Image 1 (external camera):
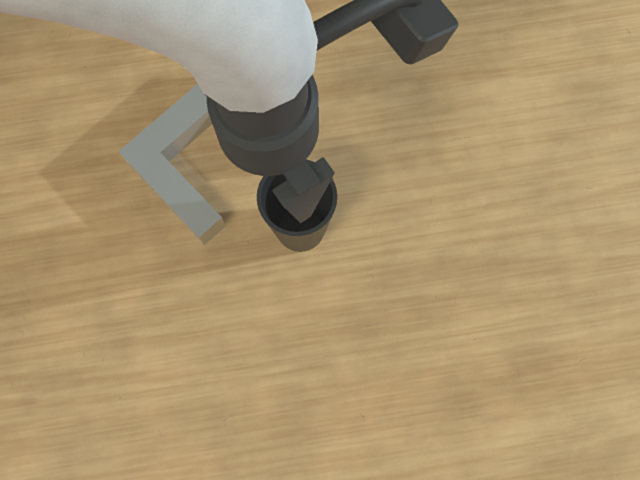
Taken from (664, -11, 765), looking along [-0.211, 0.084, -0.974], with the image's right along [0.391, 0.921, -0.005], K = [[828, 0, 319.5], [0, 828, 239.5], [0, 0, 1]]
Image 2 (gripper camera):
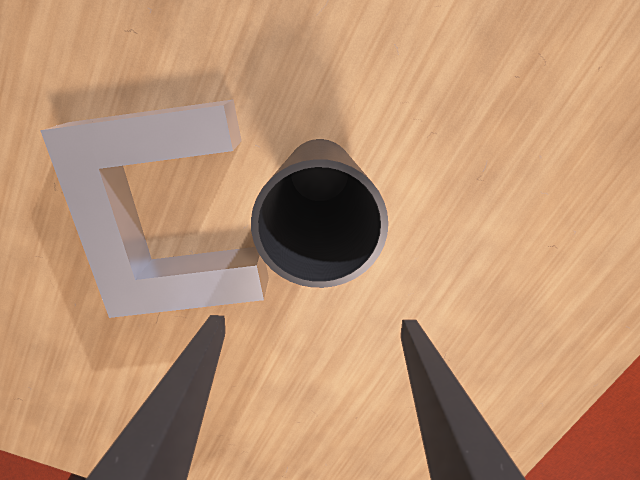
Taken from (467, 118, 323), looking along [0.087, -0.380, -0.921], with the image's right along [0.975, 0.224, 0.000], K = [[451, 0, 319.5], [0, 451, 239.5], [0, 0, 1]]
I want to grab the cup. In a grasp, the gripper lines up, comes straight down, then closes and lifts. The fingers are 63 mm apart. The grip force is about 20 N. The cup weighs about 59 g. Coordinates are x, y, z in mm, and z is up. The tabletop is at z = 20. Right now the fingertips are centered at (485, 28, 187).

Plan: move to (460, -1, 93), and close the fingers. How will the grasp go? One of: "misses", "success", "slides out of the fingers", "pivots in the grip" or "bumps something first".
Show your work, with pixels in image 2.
Open fingertips: (205, 265) and (316, 267)
Their height above the table: 73 mm
Way in: a finger hits the cup at (323, 287).
Answer: bumps something first

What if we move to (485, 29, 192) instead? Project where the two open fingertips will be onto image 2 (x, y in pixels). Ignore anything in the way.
(222, 331) and (404, 335)

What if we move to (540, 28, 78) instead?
(352, 237) and (458, 240)

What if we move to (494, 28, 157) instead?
(257, 288) and (408, 291)

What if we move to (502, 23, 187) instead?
(269, 345) and (441, 349)

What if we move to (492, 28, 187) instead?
(244, 327) and (419, 331)

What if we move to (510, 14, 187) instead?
(283, 368) and (451, 371)
